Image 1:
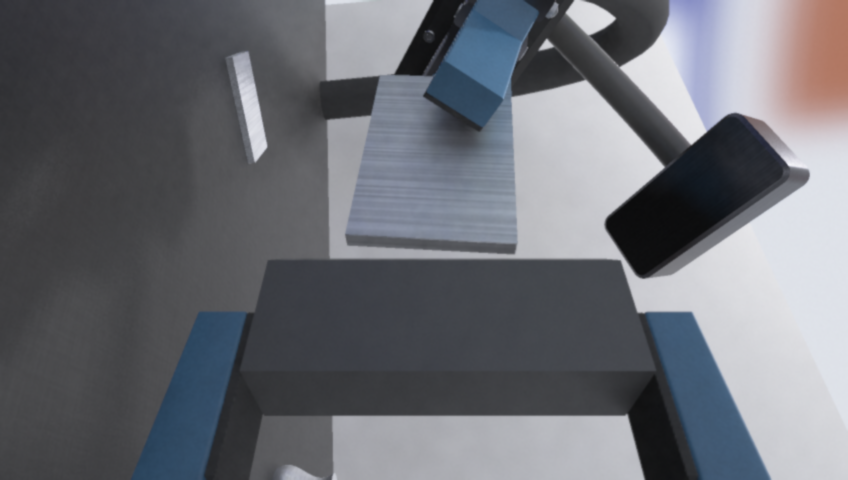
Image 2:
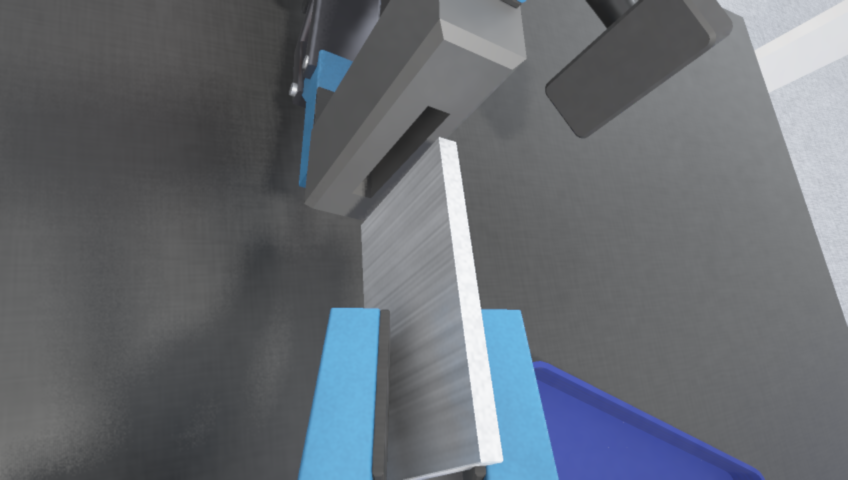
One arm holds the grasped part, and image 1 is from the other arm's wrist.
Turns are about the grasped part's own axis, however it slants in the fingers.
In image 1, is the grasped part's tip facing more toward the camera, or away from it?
toward

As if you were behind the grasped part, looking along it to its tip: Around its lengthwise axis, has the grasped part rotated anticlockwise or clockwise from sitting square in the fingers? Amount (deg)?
28° clockwise

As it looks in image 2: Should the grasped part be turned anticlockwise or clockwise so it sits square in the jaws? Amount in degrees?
28° anticlockwise

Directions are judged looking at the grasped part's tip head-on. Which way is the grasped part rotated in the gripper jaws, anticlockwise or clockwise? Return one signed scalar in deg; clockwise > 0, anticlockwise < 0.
-28
